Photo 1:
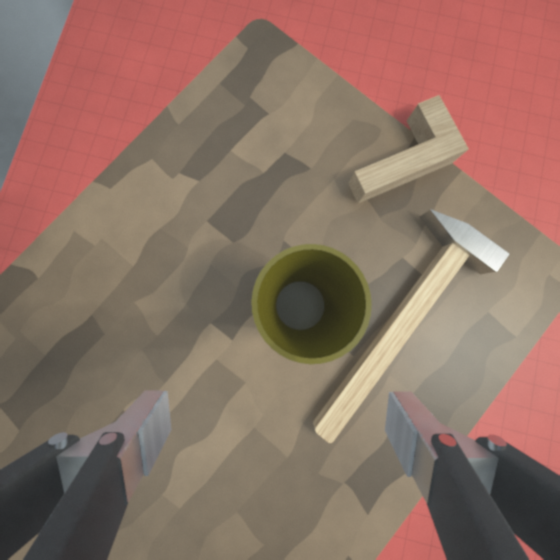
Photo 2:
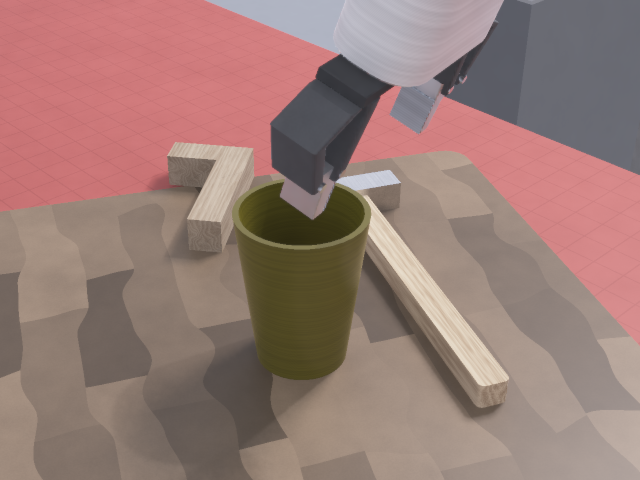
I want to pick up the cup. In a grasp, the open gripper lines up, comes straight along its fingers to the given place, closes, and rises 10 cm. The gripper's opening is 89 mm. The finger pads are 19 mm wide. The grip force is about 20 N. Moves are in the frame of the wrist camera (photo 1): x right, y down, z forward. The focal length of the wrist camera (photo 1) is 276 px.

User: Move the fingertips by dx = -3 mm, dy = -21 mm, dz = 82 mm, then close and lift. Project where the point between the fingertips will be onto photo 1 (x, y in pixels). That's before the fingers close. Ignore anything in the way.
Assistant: (274, 326)

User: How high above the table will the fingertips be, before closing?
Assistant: 71 mm

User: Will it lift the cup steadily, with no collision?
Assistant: No.
